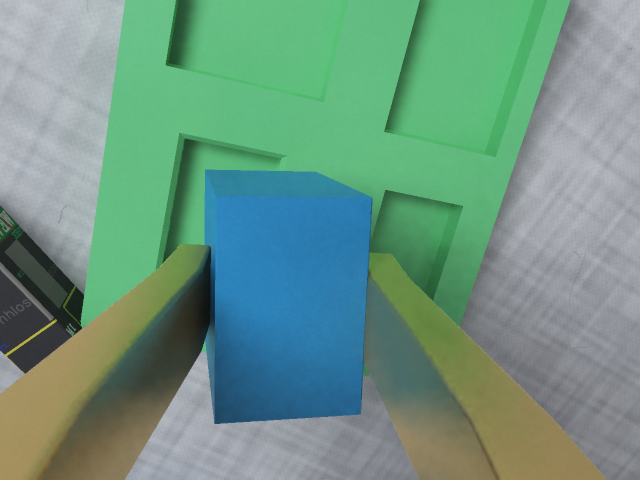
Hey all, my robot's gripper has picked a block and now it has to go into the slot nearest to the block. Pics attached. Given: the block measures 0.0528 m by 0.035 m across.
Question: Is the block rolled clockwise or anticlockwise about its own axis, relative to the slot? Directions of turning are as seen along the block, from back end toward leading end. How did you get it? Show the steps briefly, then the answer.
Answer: Across its leading end, its midline runs from (204, 253) to (312, 252)
Matched to the slot, that would run from (205, 243) to (311, 261)
So it's rolled about 10° anticlockwise
Final answer: Anticlockwise
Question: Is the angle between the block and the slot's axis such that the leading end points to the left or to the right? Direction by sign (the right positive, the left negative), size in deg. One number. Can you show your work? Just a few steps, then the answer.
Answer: Leading end at (259, 252)
50 mm back along its center line: (284, 296)
If it were straight, that would be at (268, 323)
The difference has a component of 16.4 px to the right
At about 4.04 px/mm, that's 16.4 / 4.04 = 4.1 mm
Its back end leans asin(4.1 / 50) = 5° that way, so its leading end points to the left
Final answer: -5
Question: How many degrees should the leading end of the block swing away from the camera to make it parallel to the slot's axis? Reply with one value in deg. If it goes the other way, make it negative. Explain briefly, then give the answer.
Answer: If it were straight, the block would be seen about 21° from end-on
It's seen about 14° from end-on
Its back end leans 21 - 14 = 7° nearer to the camera, so its leading end points further from the camera
Final answer: -7
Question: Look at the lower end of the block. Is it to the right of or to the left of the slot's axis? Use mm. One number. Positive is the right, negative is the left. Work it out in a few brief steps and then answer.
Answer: Leading end at (259, 252), slot at (219, 218)
Gap along the axis ≈ 38.7 mm
Pushed straight in, it lands at (255, 216)
Its miss has a component of 35.9 px to the right
Scale that way ≈ 2.67 px/mm
Offset = 35.9 / 2.67 = 13.4 mm
Final answer: +13.4
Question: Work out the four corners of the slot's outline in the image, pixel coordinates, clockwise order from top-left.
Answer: (183, 139), (281, 159), (251, 290), (159, 275)
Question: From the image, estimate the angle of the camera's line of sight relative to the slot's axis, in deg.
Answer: 18°
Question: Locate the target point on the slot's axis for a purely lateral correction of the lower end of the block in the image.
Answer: (217, 255)
